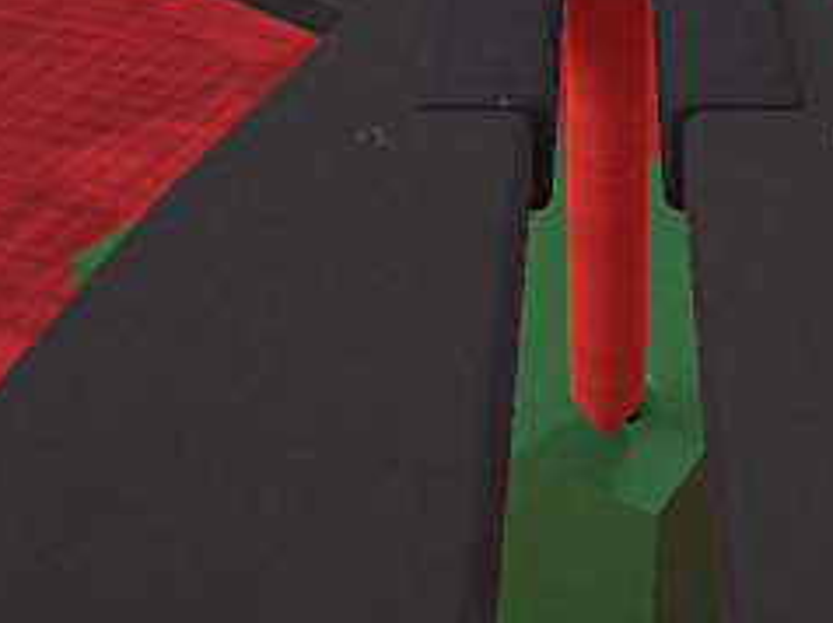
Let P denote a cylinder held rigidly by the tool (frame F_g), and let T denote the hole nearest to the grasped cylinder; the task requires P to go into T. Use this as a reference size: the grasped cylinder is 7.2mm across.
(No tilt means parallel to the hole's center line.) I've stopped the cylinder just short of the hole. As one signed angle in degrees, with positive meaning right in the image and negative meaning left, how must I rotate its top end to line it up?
1.6°
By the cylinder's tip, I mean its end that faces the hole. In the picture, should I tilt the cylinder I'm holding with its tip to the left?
Yes
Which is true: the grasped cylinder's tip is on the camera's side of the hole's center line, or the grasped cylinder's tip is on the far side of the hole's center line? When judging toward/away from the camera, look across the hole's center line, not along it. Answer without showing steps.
camera's side
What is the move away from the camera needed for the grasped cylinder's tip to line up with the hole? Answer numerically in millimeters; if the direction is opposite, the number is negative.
5.8
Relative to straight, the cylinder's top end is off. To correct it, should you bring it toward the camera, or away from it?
away
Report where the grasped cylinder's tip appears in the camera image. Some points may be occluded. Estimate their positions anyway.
(607, 423)
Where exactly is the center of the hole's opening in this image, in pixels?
(617, 393)
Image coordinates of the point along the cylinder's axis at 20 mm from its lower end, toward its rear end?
(607, 244)
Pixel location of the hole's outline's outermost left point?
(578, 391)
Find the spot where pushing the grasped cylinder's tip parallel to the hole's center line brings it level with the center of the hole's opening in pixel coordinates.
(607, 433)
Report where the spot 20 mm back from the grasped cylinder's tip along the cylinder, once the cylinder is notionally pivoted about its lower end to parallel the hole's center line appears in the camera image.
(614, 239)
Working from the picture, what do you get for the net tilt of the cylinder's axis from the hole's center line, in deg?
2.8
